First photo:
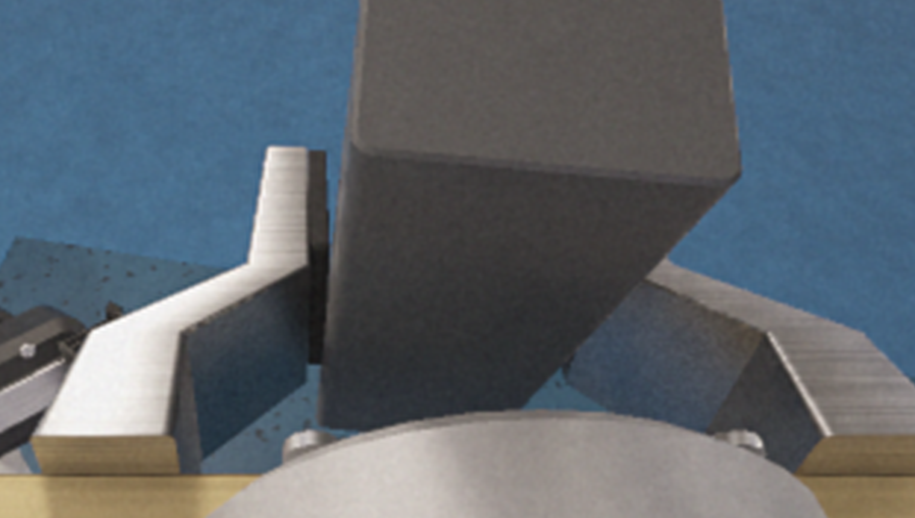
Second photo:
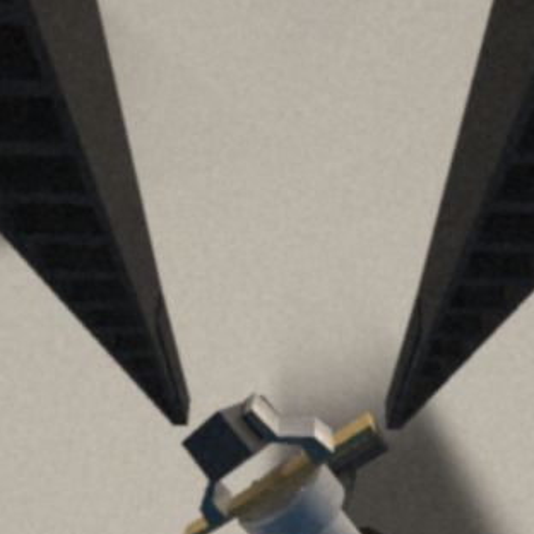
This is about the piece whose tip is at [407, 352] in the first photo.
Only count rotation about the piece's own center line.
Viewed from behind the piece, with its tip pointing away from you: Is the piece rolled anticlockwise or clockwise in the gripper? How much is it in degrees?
Clockwise, 6°
